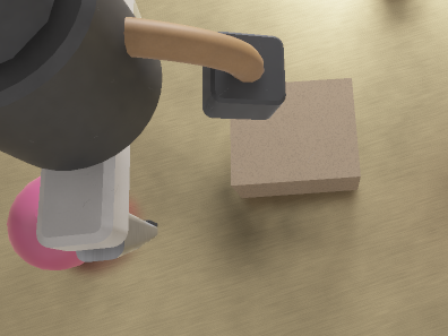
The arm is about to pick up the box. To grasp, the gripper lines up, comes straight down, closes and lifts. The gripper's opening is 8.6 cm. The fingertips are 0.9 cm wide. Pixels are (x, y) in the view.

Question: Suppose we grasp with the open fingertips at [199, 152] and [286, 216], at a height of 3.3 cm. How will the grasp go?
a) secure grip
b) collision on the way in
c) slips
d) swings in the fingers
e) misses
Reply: c
